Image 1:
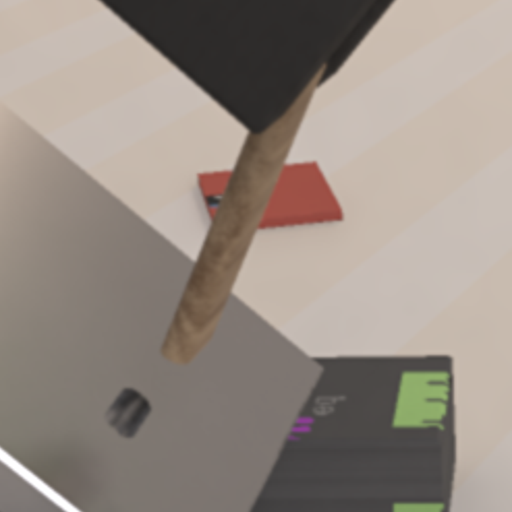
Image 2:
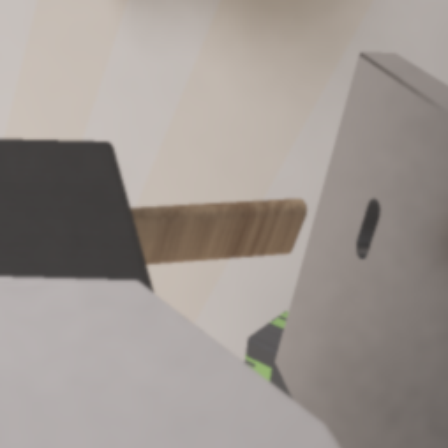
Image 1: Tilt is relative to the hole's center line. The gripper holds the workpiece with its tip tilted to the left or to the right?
The tip is tilted to the right.
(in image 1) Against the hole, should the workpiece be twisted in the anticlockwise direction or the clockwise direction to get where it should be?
anticlockwise
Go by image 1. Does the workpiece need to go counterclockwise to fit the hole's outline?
Yes
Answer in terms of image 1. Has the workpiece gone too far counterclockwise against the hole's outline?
No
